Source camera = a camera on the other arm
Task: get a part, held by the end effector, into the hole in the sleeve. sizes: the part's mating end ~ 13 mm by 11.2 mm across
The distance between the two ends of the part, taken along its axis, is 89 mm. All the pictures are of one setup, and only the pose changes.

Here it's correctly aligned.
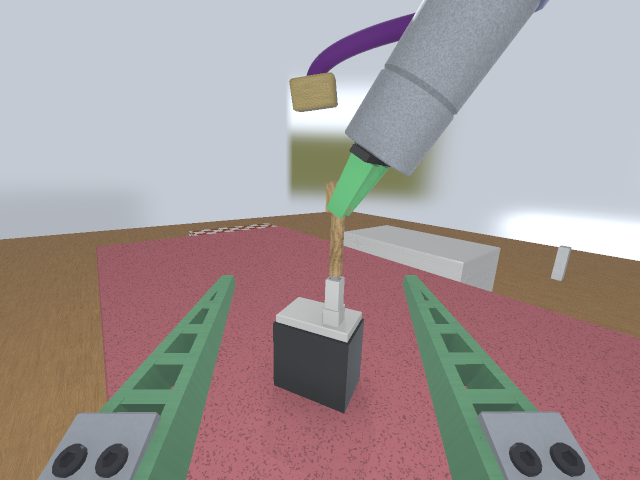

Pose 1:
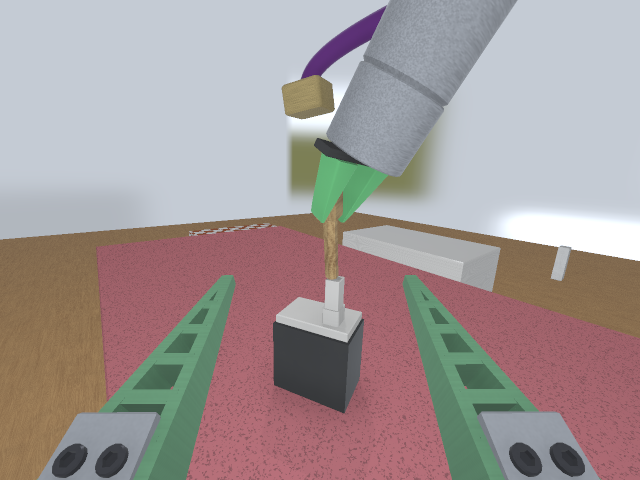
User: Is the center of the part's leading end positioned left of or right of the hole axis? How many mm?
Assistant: left, 3.4 mm
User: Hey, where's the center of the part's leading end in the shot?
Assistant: (331, 276)
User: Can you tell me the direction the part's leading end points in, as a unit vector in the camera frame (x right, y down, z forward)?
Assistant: [0.04, 0.90, 0.43]

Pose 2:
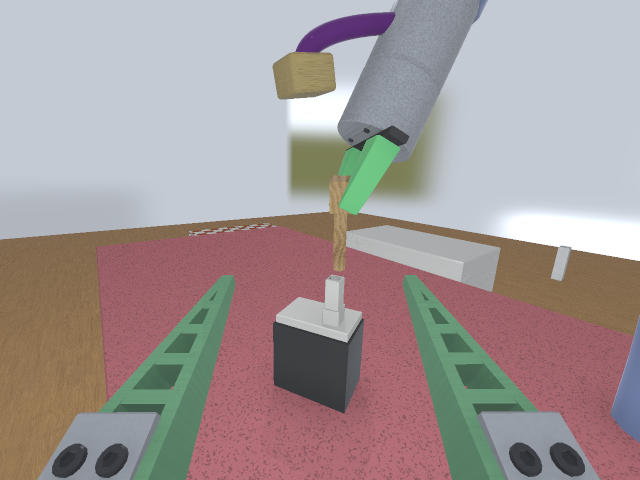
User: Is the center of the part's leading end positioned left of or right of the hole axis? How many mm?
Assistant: right, 3.3 mm
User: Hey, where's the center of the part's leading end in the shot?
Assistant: (339, 267)
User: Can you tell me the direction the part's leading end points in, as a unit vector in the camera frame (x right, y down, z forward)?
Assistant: [0.02, 0.85, 0.52]

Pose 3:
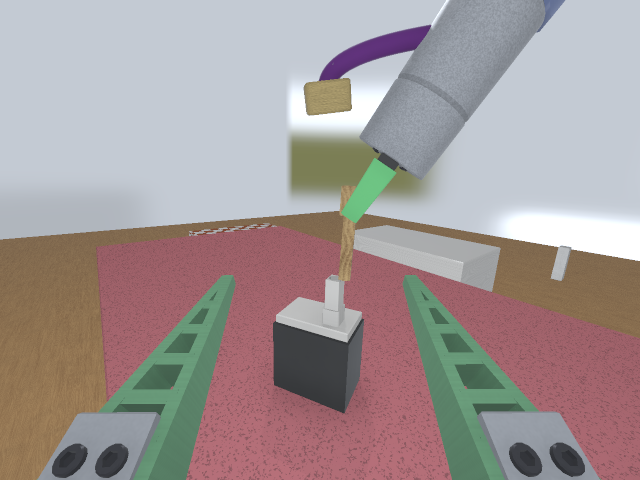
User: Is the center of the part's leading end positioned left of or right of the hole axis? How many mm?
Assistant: right, 8.9 mm
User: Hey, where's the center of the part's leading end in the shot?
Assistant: (344, 279)
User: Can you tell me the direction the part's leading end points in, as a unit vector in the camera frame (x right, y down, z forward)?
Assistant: [-0.07, 0.98, 0.16]

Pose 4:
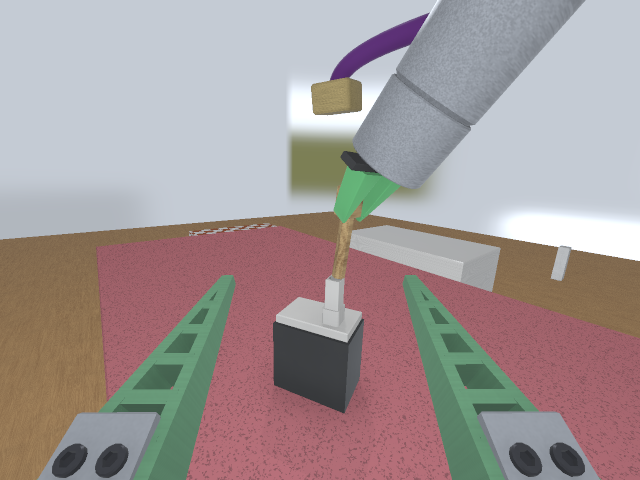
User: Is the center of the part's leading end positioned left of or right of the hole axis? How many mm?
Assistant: right, 2.9 mm
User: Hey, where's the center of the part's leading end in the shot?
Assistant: (338, 276)
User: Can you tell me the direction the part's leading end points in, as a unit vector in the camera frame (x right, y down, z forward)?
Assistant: [-0.12, 0.95, 0.28]

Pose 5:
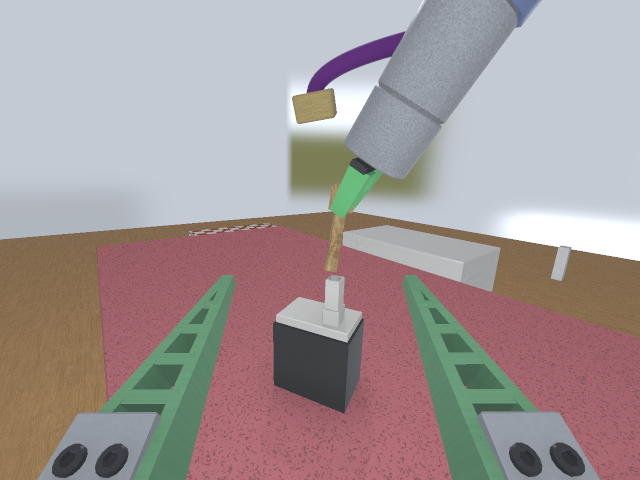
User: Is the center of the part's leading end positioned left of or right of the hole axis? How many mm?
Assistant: left, 5.4 mm
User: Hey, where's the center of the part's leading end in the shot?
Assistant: (330, 270)
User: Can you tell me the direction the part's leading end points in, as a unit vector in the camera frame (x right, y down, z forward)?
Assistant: [-0.17, 0.98, -0.06]

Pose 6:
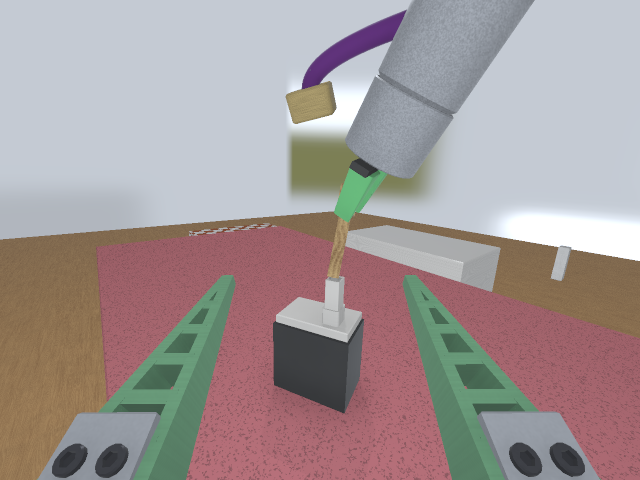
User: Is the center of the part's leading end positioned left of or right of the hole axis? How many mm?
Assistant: left, 2.2 mm
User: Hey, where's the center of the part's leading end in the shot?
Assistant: (333, 276)
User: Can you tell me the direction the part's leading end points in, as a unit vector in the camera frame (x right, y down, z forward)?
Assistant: [-0.19, 0.98, 0.02]

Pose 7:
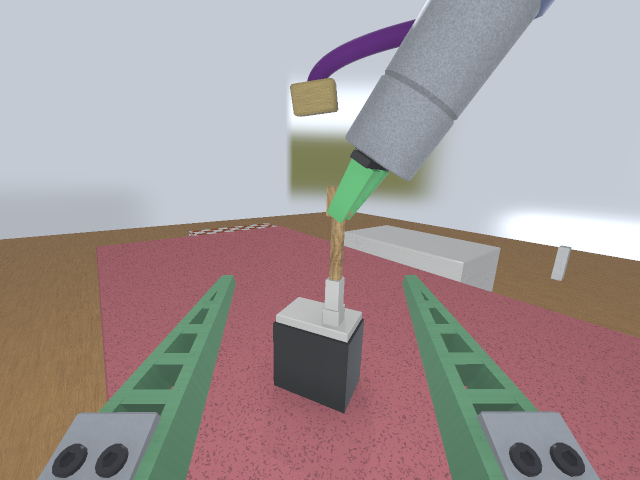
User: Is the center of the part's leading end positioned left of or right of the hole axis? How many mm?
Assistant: right, 0.2 mm
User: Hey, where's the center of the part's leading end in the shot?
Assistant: (335, 278)
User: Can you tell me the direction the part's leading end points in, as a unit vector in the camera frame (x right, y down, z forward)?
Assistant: [-0.04, 0.97, 0.24]
